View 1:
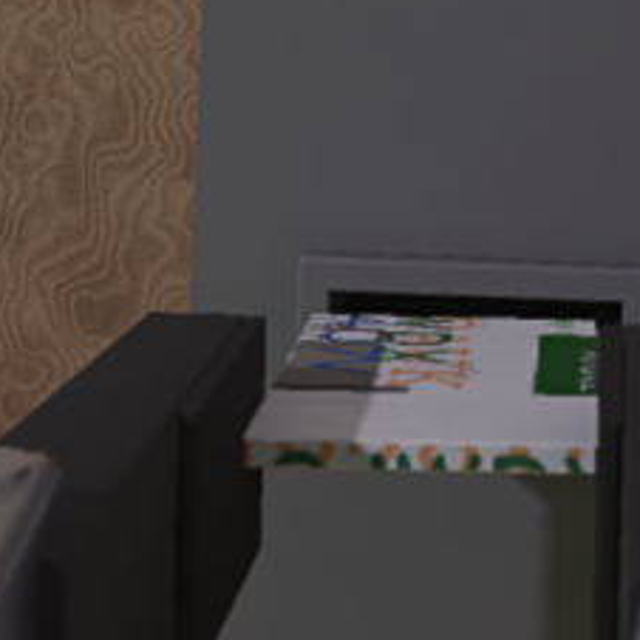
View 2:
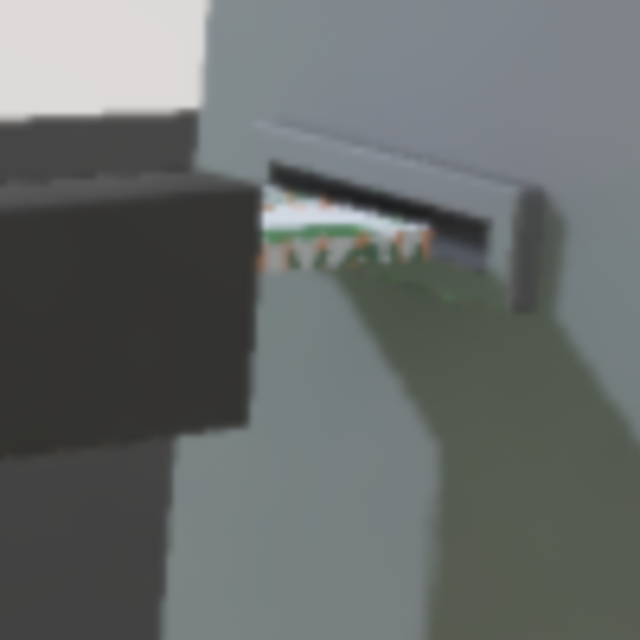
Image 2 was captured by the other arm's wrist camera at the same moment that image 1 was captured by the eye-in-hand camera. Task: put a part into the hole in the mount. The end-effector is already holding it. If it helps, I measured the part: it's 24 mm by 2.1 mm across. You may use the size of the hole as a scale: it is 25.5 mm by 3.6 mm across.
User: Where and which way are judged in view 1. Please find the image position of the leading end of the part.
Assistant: x=453, y=329
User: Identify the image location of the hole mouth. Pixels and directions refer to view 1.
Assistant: x=476, y=318
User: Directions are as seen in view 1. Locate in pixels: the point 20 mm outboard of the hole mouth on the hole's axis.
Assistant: x=459, y=387
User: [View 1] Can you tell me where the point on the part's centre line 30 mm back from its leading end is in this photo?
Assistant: x=423, y=447
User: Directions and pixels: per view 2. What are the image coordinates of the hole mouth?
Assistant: x=374, y=215
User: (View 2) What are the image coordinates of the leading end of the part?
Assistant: x=326, y=216
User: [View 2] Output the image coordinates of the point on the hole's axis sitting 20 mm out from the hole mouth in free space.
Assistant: x=164, y=232
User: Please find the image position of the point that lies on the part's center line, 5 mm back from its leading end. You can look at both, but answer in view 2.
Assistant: x=274, y=220
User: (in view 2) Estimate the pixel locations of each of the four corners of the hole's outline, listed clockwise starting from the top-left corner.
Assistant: x=270, y=162, x=489, y=222, x=484, y=270, x=266, y=208
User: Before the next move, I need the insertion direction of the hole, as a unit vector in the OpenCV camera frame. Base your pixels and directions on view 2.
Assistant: [0.84, -0.11, 0.53]
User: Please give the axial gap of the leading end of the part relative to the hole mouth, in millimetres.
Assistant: 3.3 mm
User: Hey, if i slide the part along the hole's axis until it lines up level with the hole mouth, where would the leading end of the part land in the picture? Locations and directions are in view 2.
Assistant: x=359, y=213
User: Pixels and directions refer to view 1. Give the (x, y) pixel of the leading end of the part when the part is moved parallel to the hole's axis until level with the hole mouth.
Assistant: x=456, y=319
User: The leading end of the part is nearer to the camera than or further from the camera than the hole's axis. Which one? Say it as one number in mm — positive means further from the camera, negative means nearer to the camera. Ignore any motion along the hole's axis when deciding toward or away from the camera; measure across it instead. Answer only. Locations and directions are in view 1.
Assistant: 0.5
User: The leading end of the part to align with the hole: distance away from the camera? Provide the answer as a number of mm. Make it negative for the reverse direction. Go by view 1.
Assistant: -0.5
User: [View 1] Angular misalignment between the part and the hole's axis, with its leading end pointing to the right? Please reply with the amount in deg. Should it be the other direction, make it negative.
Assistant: 0
